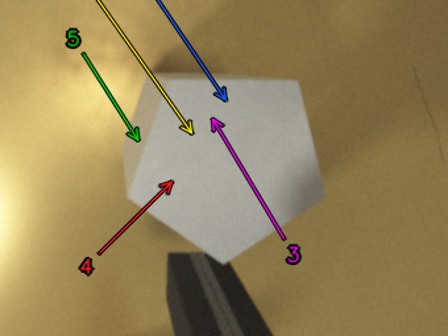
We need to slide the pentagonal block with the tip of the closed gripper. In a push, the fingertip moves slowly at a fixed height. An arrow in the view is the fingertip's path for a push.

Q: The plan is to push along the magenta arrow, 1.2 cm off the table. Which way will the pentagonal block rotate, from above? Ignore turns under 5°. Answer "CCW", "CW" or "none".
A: CCW
